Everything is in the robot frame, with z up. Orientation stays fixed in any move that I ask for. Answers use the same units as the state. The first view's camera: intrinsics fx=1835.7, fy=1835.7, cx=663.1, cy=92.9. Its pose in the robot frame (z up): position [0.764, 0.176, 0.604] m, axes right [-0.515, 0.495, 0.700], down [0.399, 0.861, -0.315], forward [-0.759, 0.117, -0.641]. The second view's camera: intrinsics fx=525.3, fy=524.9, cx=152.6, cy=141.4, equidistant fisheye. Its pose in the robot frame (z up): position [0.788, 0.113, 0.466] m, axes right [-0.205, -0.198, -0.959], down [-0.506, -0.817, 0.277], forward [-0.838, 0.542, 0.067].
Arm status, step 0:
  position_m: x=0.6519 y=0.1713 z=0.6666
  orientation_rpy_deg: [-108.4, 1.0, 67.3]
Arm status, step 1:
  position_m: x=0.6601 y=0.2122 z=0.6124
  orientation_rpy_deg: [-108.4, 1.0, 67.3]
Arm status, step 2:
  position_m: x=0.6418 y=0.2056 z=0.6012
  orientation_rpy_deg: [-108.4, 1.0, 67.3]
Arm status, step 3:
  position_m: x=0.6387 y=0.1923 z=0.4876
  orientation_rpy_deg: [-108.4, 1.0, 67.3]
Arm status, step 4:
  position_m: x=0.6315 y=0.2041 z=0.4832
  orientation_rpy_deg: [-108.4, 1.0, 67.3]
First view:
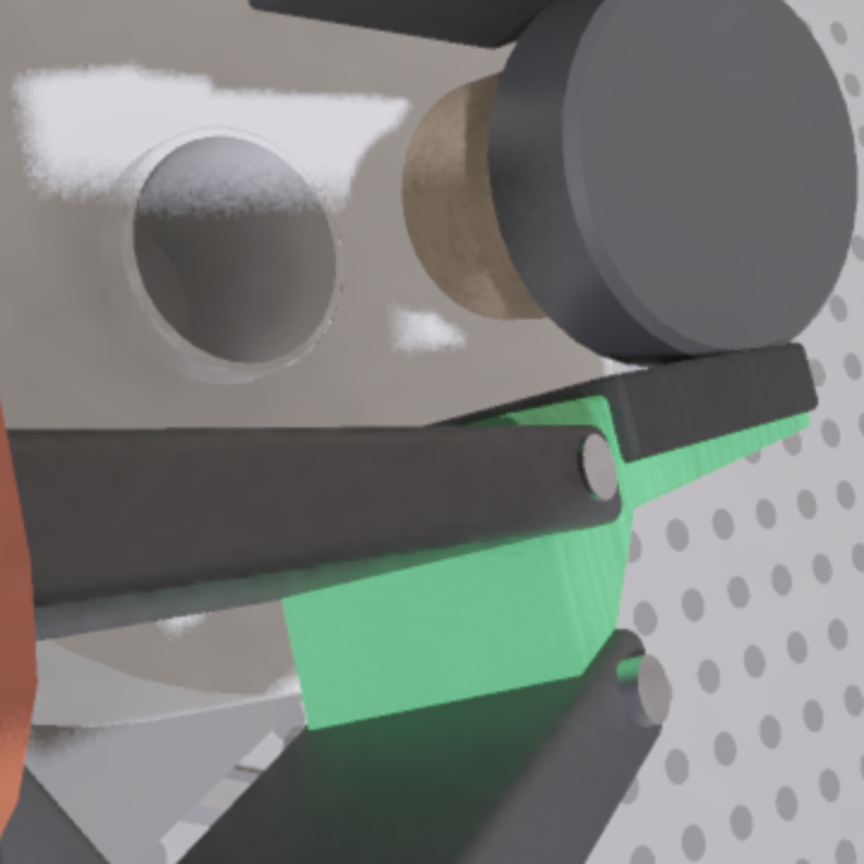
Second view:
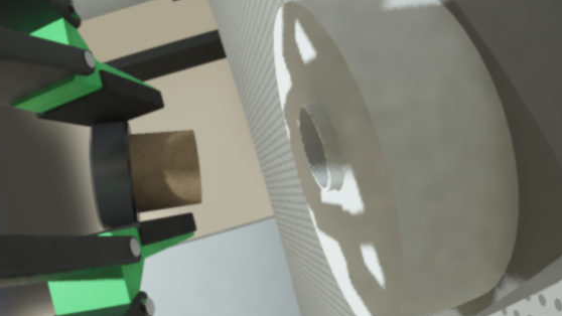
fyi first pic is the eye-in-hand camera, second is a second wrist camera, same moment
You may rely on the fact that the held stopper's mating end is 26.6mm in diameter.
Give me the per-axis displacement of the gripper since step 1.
x=-0.0286 y=-0.0081 z=-0.1292
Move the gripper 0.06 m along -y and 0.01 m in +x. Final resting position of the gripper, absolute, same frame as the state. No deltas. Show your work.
Now at x=0.6315 y=0.2041 z=0.4832
Move by x=0.0100 y=-0.0600 z=0.0000
x: 0.6315 + 0.0100 = 0.6415
y: 0.2041 - 0.0600 = 0.1441
z: 0.4832 + 0.0000 = 0.4832
=> x=0.6415 y=0.1441 z=0.4832
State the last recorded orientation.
[-108.4, 1.0, 67.3]
